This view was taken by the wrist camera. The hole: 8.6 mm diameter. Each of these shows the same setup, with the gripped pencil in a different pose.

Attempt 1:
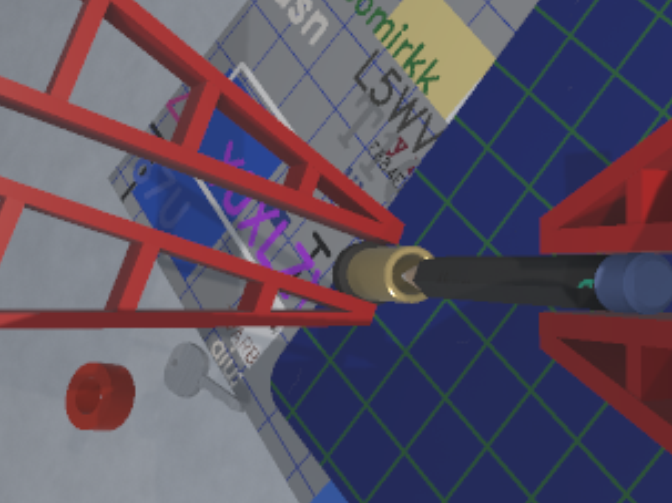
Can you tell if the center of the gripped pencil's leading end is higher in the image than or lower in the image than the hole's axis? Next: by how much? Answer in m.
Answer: 0.000 m

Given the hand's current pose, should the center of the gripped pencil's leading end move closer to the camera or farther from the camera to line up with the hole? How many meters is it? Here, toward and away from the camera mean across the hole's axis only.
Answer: farther, 0.006 m

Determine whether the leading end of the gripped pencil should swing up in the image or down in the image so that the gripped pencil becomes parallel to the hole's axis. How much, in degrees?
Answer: 0°

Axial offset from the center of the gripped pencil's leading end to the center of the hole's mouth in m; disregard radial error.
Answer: 0.011 m

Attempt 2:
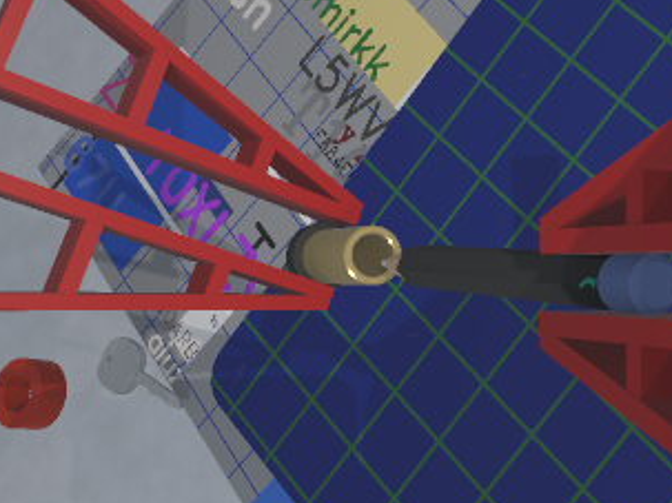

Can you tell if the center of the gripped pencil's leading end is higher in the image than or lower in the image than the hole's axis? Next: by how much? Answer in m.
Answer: lower, 0.002 m

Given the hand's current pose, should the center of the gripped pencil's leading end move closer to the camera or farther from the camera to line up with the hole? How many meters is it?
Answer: 0.000 m

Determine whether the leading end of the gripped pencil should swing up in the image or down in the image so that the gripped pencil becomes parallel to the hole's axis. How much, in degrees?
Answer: down, 2°

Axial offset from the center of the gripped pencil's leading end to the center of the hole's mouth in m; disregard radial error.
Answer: 0.005 m

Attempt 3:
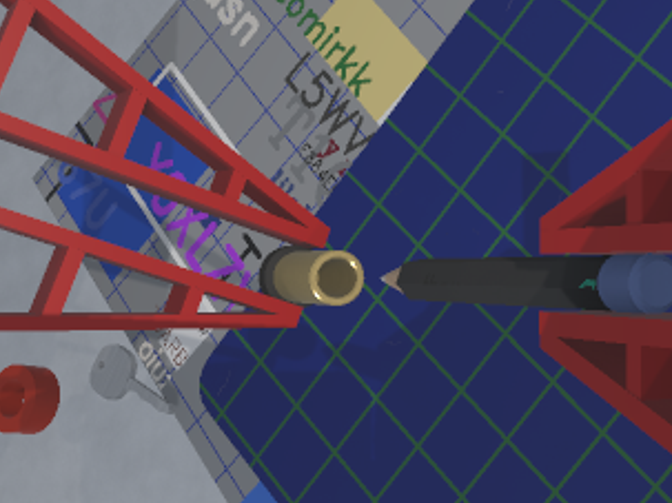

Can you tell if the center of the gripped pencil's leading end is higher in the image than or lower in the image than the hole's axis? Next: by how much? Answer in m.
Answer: 0.000 m

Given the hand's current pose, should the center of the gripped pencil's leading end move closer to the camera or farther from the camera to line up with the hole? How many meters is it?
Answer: 0.000 m

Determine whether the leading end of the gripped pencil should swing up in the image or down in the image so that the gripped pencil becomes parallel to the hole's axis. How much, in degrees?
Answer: 0°

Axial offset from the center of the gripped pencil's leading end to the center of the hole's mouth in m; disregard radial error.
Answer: 0.026 m

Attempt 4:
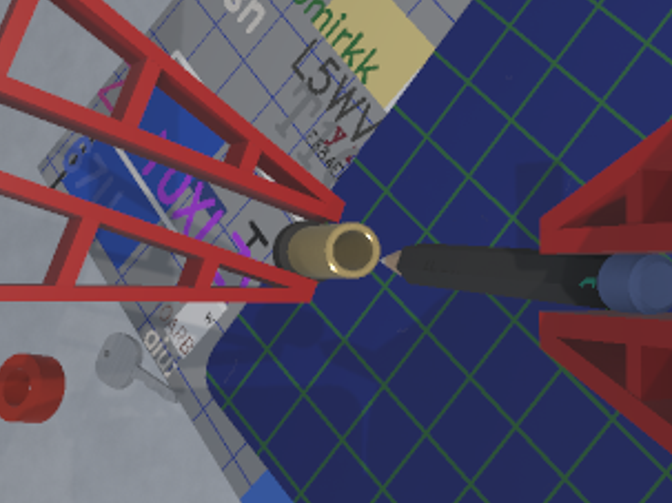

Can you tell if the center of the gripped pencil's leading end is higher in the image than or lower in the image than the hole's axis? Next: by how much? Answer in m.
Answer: lower, 0.002 m

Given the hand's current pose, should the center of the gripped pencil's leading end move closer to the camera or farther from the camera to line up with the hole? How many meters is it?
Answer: farther, 0.002 m

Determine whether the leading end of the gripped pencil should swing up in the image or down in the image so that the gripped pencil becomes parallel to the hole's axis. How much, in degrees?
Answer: down, 2°

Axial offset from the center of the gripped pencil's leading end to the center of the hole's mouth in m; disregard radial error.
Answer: 0.021 m
